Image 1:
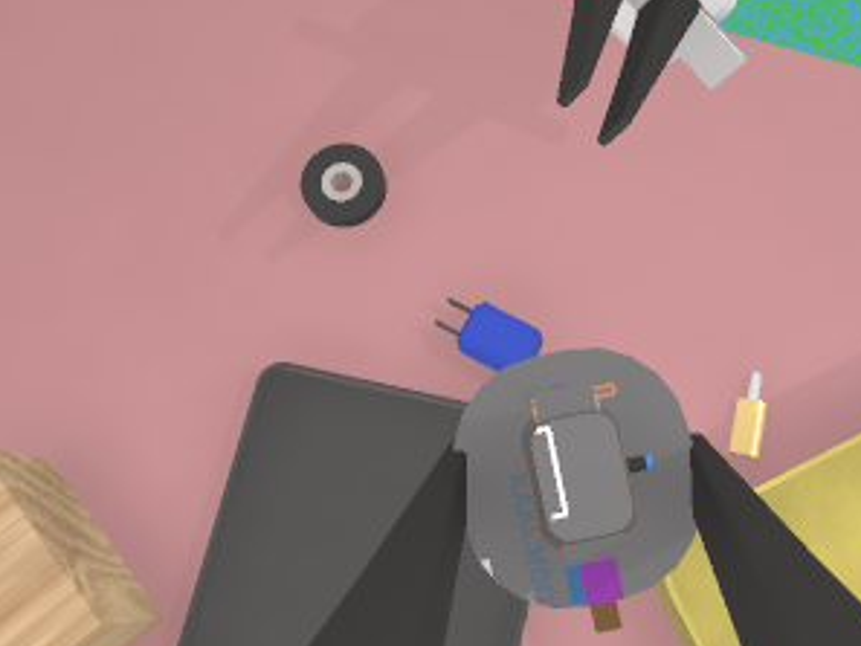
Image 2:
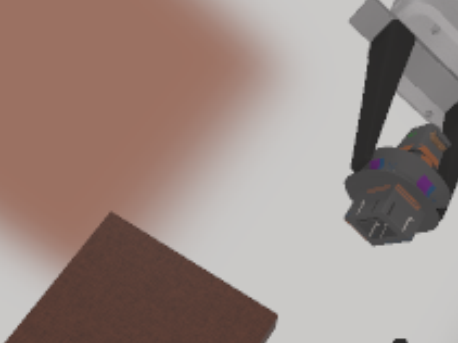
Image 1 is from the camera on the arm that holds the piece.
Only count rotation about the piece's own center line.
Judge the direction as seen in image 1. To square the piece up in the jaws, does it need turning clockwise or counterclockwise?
clockwise
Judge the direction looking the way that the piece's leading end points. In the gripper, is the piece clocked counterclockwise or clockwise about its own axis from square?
counterclockwise
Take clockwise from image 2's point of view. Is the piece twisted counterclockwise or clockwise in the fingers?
clockwise
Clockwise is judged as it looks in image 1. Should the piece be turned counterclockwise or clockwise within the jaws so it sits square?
clockwise
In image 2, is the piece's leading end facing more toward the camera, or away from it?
toward
